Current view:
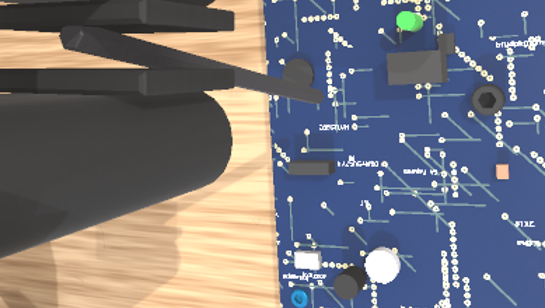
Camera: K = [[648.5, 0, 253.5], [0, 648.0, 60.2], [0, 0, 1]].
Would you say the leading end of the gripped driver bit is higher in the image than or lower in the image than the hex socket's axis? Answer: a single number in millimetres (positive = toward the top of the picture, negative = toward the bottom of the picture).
+1.0

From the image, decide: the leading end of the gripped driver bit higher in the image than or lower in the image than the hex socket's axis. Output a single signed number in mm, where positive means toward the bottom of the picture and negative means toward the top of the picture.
-1.0

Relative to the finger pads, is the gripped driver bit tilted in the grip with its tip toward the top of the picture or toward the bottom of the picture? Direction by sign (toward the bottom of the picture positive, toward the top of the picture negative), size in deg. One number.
+7.8

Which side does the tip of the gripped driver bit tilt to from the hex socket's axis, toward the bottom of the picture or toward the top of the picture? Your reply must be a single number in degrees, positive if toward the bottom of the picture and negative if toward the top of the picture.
+7.8

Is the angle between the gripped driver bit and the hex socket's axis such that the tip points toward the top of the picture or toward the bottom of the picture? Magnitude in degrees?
down, 7.8 deg

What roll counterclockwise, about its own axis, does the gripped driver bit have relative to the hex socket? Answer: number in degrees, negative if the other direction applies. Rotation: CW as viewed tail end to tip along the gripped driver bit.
-3.6
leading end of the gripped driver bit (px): (317, 97)
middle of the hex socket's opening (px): (487, 100)
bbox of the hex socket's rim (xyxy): [478, 92, 495, 107]
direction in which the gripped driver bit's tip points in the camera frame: [0.43, 0.14, 0.89]

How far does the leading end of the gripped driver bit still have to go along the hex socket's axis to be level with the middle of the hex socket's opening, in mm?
Unclear from nearly end-on: roughly 16 to 30 mm. A side view would settle it.
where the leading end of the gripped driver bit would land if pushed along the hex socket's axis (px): (347, 92)
